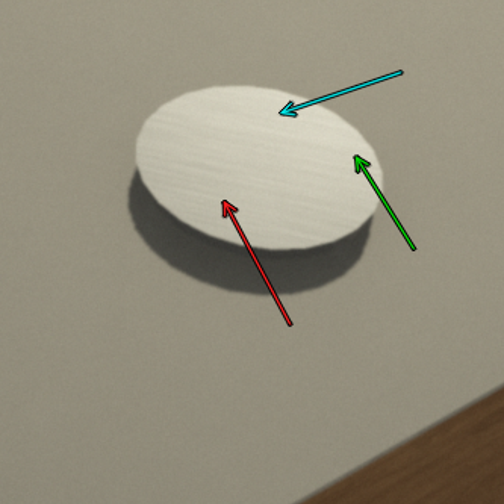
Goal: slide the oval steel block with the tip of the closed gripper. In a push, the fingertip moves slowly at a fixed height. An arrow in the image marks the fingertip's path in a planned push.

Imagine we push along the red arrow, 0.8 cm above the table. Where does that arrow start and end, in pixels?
From (290, 324) to (224, 202)

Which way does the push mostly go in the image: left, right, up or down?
up

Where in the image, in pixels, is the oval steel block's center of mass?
(258, 173)

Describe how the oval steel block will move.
It slides, and turns clockwise by about 20° (seen from above).
